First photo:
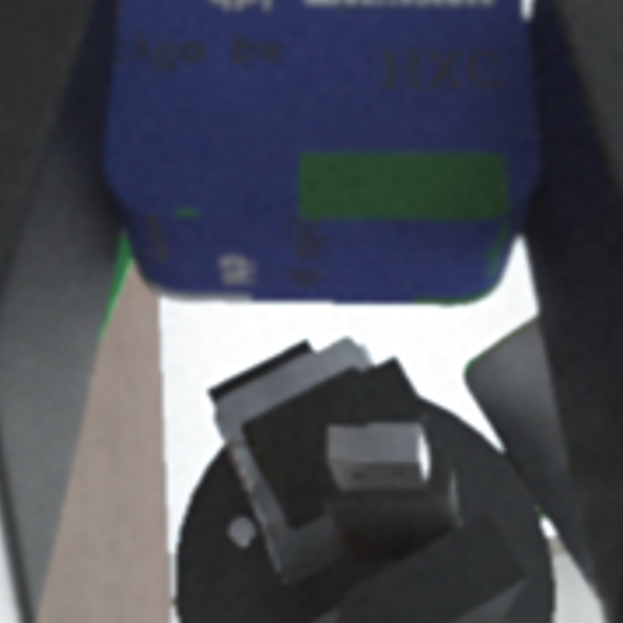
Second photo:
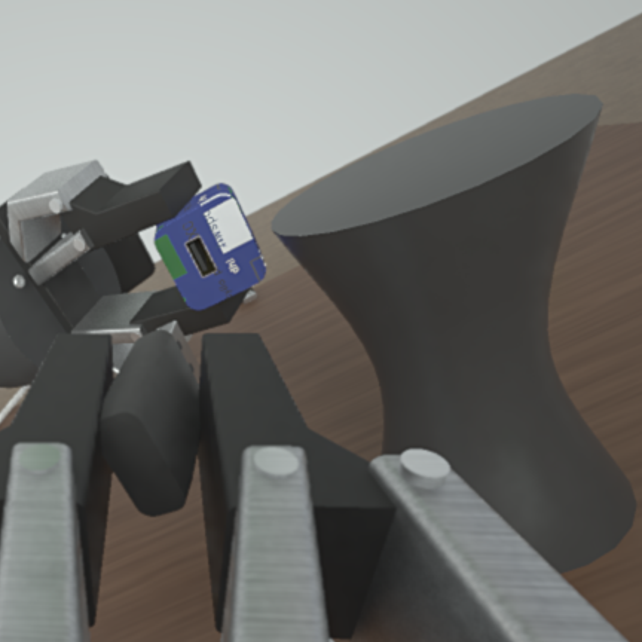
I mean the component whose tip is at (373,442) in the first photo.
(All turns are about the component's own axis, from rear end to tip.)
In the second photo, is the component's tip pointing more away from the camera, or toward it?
away
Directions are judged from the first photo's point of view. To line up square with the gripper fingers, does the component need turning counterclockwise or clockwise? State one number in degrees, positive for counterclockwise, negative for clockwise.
28.4
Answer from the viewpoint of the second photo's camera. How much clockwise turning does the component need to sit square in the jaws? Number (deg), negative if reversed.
28.4
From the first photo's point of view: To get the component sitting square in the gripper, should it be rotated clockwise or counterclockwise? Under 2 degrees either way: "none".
counterclockwise
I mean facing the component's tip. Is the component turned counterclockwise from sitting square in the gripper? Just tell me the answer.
no
